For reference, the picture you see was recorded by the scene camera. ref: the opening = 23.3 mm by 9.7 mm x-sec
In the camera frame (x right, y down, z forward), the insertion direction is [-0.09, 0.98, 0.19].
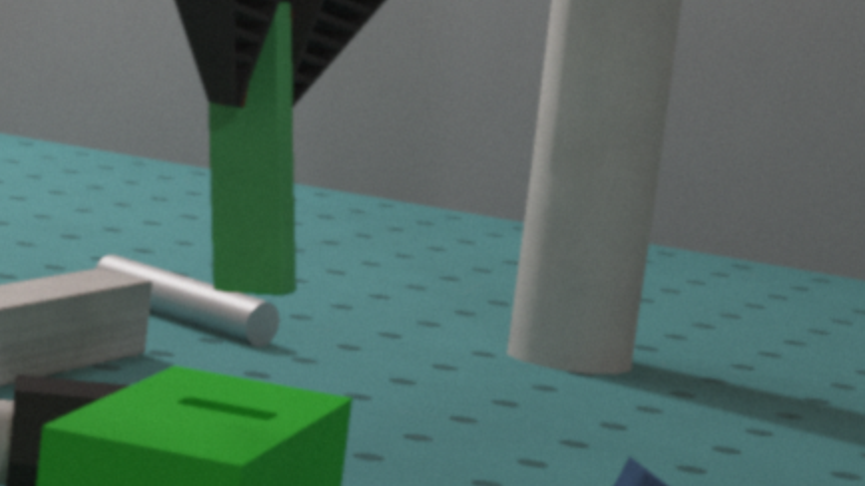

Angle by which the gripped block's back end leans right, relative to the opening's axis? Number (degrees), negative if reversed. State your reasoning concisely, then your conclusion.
Tip at [254, 292]
30 mm back along its center line: [251, 164]
If it were straight, that would be at [269, 166]
The difference has a component of 18.0 px left
At about 4.34 px/mm, that's 18.0 / 4.34 = 4.1 mm
Its back end leans asin(4.1 / 30) = 8° that way, so its tip points right
Answer: -8

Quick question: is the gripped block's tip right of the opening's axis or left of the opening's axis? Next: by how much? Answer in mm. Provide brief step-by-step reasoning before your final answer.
Tip at [254, 292], opening at [227, 408]
Gap along the axis ≈ 27.8 mm
Pushed straight in, it lands at [241, 407]
Its miss has a component of 13.7 px right
Scale that way ≈ 4.28 px/mm
Offset = 13.7 / 4.28 = 3.2 mm
Answer: right, 3.2 mm

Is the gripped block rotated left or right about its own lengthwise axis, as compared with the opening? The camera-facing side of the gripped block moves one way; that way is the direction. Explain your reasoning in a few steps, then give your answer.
Across its tip, its midline runs from [221, 290] to [288, 294]
Matched to the opening, that would run from [216, 292] to [292, 293]
So it's rolled about 15° left
Answer: left

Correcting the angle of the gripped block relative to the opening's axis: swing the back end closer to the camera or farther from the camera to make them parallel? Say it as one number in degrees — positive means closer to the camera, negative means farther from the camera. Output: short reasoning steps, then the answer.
If it were straight, the gripped block would be seen about 80° from end-on
It's seen about 83° from end-on
Its back end leans 83 - 80 = 3° farther from the camera, so its tip points closer to the camera
Answer: 3
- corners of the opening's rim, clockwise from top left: [173, 403], [187, 396], [280, 413], [268, 421]
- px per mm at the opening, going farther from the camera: 0.9
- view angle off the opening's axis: 77°
